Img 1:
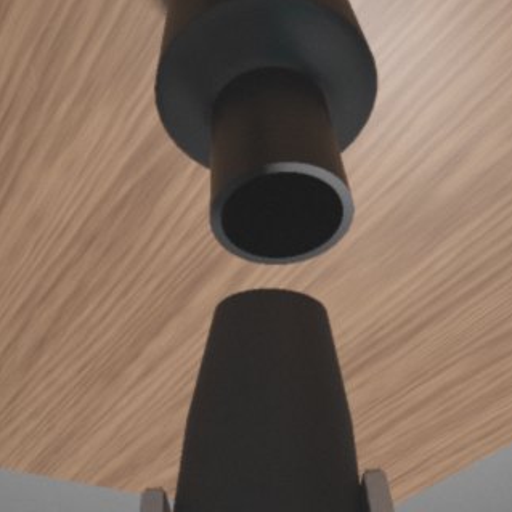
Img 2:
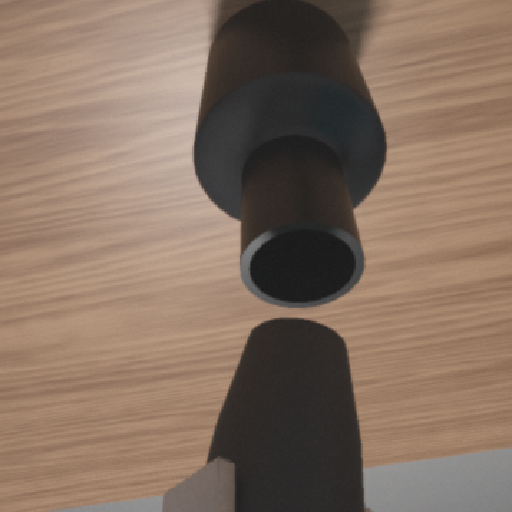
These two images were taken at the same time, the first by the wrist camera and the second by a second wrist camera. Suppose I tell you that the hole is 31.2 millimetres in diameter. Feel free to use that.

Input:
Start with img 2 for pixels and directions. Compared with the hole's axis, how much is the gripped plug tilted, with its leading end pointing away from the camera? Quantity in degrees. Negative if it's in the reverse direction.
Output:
-2
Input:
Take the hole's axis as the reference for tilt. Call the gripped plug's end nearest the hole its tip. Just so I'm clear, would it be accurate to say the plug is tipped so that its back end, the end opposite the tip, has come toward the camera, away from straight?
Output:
No
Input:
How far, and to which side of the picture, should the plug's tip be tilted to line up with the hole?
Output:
10° to the left
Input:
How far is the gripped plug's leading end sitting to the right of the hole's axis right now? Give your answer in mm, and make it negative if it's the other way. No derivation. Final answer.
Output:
-3
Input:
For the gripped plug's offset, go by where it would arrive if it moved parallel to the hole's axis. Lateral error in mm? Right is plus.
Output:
-3 mm
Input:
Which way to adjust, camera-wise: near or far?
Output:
Far.
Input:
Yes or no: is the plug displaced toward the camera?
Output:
Yes
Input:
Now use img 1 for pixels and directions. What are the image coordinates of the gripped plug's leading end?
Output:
(270, 315)
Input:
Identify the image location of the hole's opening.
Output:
(282, 217)
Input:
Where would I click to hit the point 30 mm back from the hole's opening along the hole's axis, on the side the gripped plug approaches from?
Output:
(295, 322)
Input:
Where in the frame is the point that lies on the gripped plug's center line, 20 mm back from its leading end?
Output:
(269, 417)
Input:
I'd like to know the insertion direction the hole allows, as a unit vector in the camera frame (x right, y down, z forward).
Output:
[-0.07, -0.60, 0.80]
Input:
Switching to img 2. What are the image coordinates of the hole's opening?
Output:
(302, 268)
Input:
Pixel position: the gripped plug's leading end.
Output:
(297, 346)
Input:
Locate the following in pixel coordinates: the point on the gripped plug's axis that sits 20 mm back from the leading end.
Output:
(288, 432)
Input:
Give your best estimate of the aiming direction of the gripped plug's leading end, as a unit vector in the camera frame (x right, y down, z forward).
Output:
[0.13, -0.63, 0.76]
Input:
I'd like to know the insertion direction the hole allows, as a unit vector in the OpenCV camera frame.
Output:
[-0.04, -0.59, 0.80]
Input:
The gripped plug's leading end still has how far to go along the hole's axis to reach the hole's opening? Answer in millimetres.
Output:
28 mm
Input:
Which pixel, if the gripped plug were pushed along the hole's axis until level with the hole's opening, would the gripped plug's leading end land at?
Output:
(289, 261)
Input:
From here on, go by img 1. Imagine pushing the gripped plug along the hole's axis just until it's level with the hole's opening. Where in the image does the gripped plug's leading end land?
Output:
(262, 219)
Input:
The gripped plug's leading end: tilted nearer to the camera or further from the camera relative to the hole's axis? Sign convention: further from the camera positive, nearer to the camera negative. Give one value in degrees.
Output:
-8
